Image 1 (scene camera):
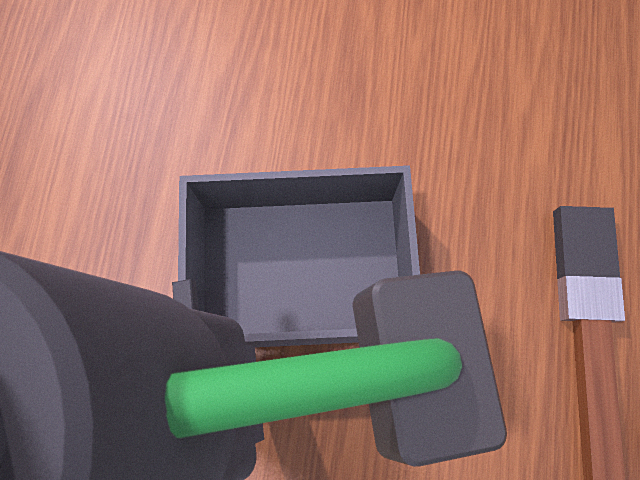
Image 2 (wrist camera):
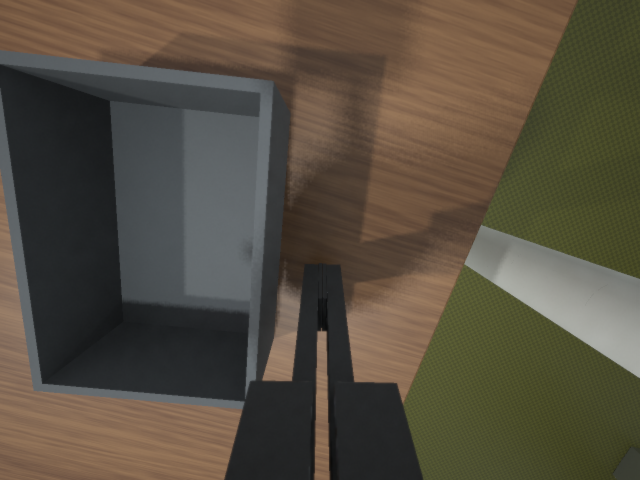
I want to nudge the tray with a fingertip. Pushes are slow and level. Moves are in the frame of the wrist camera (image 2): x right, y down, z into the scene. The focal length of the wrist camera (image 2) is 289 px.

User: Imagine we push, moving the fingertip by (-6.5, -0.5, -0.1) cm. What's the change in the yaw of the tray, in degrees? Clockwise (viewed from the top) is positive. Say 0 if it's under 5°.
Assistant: 17

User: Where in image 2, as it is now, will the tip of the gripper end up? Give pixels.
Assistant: (203, 270)

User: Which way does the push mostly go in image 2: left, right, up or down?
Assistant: left
